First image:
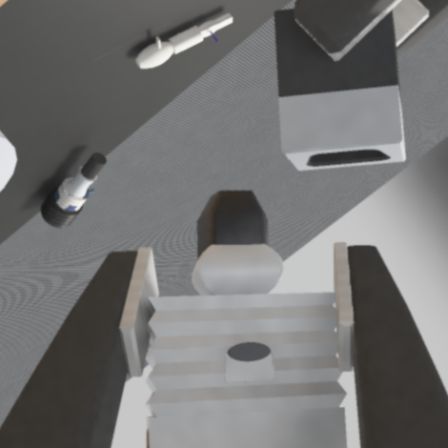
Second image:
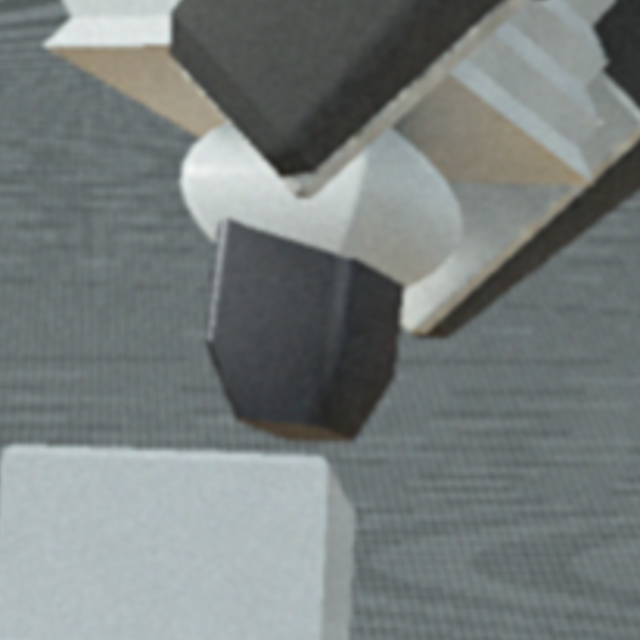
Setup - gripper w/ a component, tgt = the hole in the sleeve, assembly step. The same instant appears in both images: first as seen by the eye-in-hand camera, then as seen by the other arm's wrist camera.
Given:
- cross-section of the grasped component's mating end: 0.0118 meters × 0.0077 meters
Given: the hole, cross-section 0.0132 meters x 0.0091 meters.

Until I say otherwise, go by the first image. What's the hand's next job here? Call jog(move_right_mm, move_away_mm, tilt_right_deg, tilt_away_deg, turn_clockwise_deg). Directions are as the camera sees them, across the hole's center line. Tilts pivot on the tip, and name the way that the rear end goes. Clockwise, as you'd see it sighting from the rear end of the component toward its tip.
jog(18.7, 0.6, 0, 4, -21)
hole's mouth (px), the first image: (346, 157)
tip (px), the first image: (234, 193)
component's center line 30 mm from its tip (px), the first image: (240, 382)
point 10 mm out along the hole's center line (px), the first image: (350, 217)
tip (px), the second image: (299, 432)
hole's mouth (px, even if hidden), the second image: (190, 477)
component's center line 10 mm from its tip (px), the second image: (319, 255)
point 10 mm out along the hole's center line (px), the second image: (200, 274)
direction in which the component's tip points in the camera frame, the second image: [-0.11, 0.99, -0.06]
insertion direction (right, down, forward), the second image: [-0.04, 1.00, -0.07]
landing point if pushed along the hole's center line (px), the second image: (295, 523)
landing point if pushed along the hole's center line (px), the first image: (232, 163)
